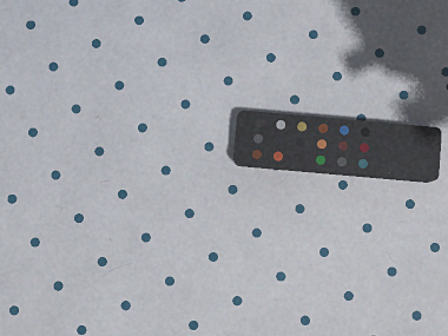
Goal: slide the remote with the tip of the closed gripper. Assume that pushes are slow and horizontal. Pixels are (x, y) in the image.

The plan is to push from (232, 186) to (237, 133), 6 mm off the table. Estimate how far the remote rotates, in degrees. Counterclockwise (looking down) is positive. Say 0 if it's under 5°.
-19
